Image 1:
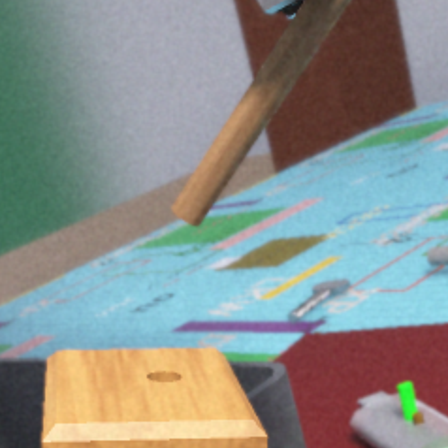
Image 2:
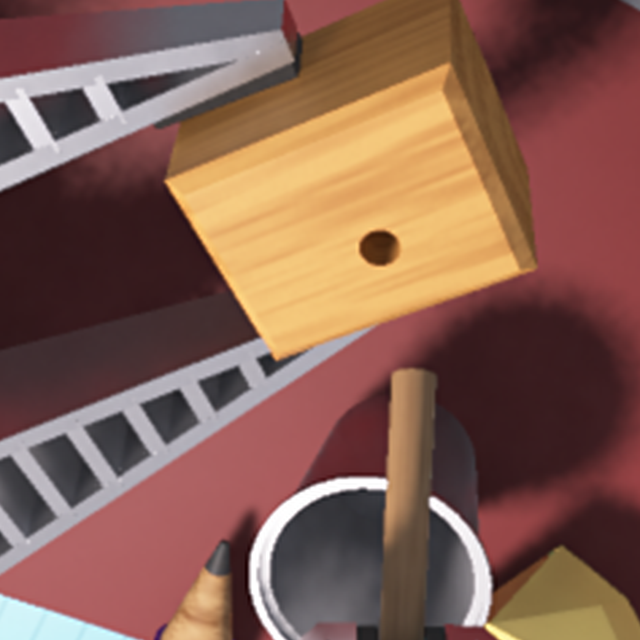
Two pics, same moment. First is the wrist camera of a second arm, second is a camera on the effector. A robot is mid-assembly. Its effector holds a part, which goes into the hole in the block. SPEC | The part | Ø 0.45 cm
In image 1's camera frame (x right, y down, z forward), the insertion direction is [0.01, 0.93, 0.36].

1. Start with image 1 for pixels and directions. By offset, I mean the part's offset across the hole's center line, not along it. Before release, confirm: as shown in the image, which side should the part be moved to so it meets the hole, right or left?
Left
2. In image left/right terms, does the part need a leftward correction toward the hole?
Yes
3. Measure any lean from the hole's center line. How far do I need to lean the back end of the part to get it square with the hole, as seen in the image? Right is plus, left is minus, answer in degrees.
-31°
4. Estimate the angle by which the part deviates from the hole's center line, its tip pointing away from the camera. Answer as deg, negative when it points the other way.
13
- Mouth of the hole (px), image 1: (164, 376)
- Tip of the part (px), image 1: (185, 215)
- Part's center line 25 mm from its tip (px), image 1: (299, 43)
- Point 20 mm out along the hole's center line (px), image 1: (166, 228)
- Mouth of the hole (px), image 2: (379, 248)
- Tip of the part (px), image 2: (414, 376)
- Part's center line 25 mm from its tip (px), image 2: (402, 617)
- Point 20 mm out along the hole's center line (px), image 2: (374, 358)
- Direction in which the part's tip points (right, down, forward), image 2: [0.05, -0.98, 0.17]
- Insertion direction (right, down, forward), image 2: [0.05, -0.73, 0.68]
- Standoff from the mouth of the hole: 21 mm
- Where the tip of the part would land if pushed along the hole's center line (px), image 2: (415, 258)
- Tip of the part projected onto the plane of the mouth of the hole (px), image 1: (182, 369)
